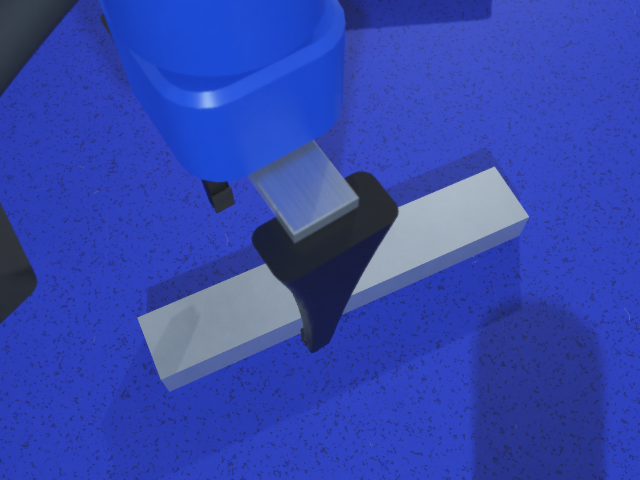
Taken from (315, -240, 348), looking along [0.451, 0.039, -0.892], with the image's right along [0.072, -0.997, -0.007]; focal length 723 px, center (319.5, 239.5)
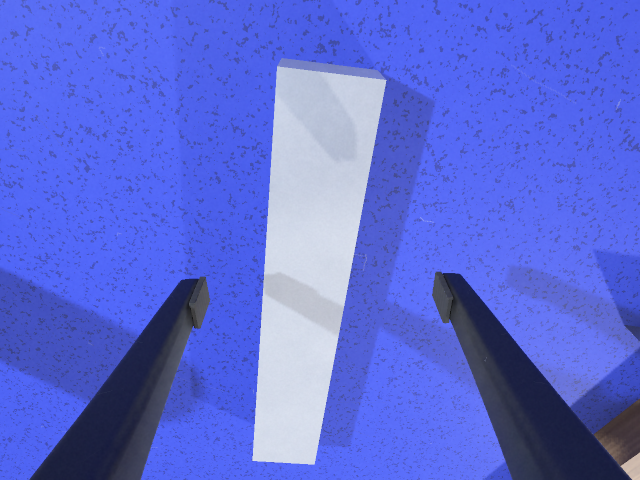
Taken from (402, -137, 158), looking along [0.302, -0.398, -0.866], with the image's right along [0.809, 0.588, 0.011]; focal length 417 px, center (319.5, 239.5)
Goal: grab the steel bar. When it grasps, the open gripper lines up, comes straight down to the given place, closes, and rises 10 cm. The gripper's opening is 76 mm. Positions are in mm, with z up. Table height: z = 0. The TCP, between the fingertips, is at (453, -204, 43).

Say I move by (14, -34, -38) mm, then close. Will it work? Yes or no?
Yes

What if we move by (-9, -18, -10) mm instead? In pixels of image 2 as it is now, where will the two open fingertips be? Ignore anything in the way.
(168, 291) and (374, 286)

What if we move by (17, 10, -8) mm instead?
(269, 278) and (481, 273)

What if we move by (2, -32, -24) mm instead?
(188, 305) and (369, 301)

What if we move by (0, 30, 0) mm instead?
(254, 225) and (499, 220)

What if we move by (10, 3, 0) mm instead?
(238, 295) and (460, 290)

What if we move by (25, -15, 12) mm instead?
(244, 372) and (464, 367)

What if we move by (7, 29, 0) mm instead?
(273, 238) and (514, 233)

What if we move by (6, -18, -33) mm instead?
(216, 276) and (394, 272)
